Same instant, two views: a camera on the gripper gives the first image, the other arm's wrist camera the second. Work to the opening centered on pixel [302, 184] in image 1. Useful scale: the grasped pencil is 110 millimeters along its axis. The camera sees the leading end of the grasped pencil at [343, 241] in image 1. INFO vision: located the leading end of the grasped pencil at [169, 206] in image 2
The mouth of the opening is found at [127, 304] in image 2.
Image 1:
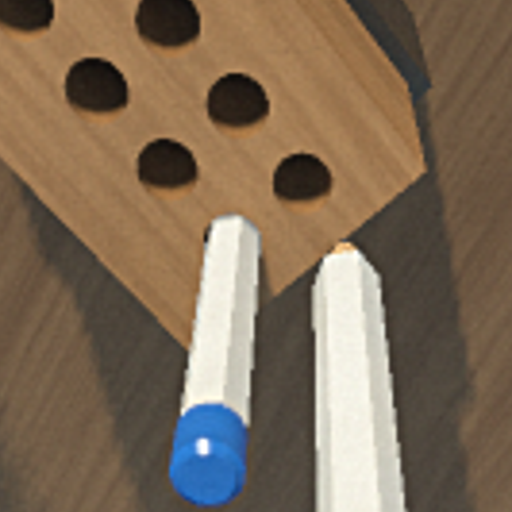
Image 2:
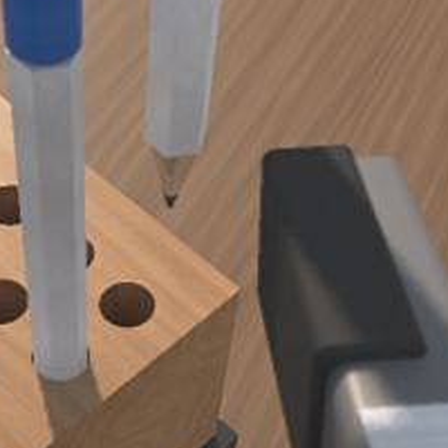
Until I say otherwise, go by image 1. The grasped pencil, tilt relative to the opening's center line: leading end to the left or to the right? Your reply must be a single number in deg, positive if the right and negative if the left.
0
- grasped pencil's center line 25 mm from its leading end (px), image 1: [348, 318]
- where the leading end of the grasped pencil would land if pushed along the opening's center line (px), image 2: [162, 303]
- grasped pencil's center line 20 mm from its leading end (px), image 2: [178, 98]
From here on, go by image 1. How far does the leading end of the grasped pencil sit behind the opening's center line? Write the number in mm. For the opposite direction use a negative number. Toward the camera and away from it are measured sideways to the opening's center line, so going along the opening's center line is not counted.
+0.2
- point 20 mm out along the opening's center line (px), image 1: [302, 233]
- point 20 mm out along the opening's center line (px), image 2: [130, 220]
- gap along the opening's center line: 22.7 mm
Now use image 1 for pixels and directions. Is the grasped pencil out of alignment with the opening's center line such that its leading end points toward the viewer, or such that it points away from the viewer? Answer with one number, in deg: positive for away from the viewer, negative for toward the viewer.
0
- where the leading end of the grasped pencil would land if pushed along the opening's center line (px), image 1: [340, 184]
